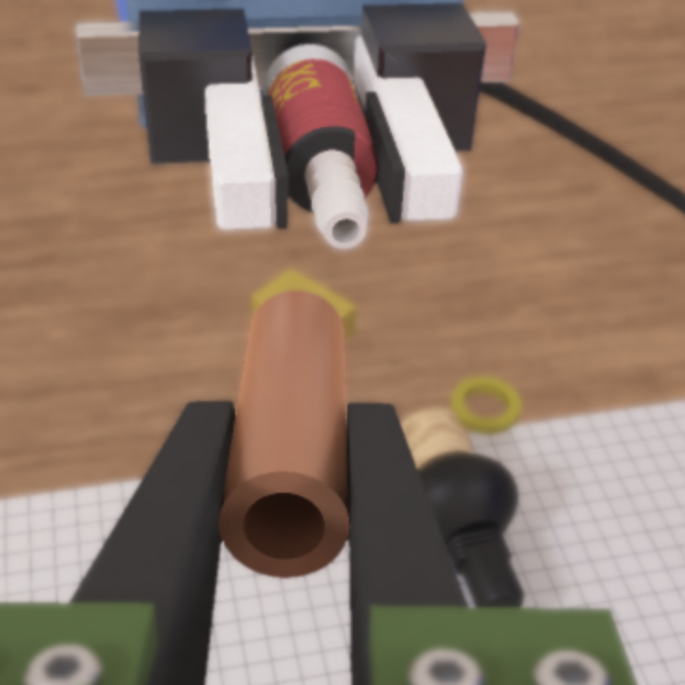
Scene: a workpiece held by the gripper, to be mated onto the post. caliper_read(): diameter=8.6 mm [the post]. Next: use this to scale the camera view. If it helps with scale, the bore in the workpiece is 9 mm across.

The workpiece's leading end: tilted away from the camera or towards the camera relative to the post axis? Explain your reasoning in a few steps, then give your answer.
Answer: Leading end at (297,333)
50 mm back along its center line: (284,524)
If it were straight, that would be at (343,593)
The difference has a component of 69.0 px towards the camera
At about 5.58 px/mm, that's 69.0 / 5.58 = 12.4 mm
Its rear end leans asin(12.4 / 50) = 14° that way, so its leading end points away from the camera
Final answer: Away

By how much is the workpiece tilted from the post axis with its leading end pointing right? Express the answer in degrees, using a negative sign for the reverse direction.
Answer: +5

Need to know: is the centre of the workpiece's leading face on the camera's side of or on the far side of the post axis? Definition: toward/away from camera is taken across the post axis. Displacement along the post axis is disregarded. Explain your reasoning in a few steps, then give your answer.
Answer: Leading end at (297,333), post at (345,230)
Gap along the axis ≈ 11.9 mm
Pushed straight on, it lands at (289,288)
Its miss has a component of 43.7 px away from the camera
Scale that way ≈ 5.29 px/mm
Offset = 43.7 / 5.29 = 8.3 mm
Final answer: Far side
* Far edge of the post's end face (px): (348,248)
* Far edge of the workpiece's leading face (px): (305,374)
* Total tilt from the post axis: 15°
